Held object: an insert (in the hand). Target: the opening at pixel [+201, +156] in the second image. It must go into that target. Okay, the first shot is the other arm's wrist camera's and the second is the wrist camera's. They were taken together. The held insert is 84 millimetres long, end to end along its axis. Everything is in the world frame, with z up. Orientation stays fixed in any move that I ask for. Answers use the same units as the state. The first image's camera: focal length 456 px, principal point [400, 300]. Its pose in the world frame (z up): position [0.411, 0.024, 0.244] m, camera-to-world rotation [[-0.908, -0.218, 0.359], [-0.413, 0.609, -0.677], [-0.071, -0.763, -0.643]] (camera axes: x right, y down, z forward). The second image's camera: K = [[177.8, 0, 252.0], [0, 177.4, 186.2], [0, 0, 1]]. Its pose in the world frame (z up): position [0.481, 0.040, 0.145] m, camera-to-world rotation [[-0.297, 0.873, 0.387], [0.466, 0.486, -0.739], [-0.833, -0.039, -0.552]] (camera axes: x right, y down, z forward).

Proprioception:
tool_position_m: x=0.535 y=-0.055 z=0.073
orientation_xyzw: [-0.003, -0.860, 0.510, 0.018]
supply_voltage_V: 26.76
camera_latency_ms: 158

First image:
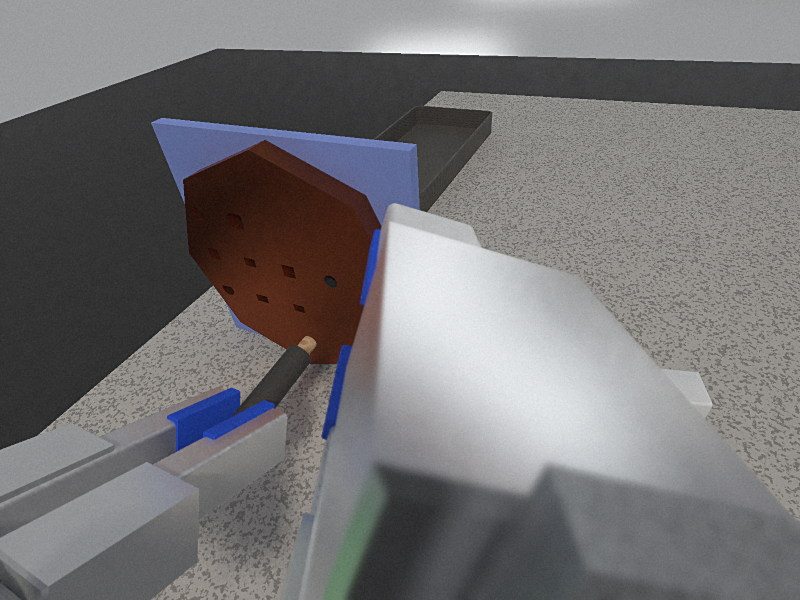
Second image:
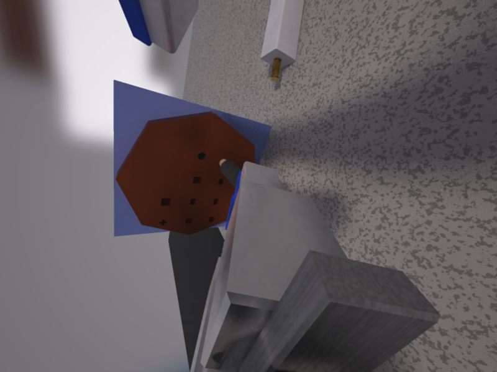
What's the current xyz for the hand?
x=0.535 y=-0.055 z=0.073
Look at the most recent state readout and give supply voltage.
26.76 V
